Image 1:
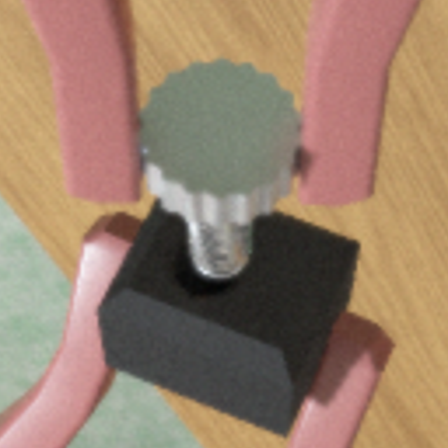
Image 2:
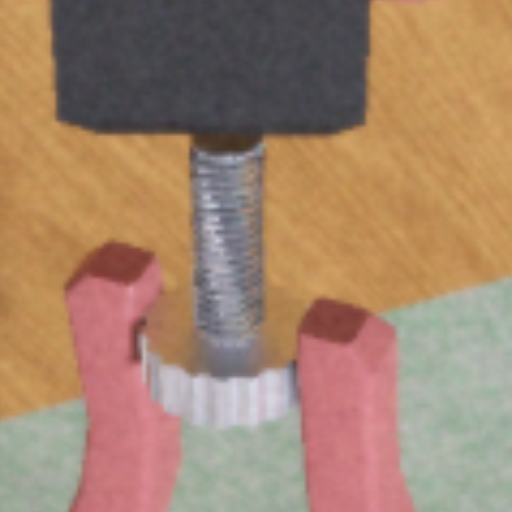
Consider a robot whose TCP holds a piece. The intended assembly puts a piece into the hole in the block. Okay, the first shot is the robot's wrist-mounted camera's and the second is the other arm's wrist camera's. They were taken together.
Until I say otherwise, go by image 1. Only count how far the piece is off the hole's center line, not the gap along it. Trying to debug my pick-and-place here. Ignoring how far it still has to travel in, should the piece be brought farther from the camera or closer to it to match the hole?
Farther

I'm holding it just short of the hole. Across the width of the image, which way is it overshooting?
To the right.

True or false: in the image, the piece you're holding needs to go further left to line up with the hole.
True

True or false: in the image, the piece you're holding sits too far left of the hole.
False
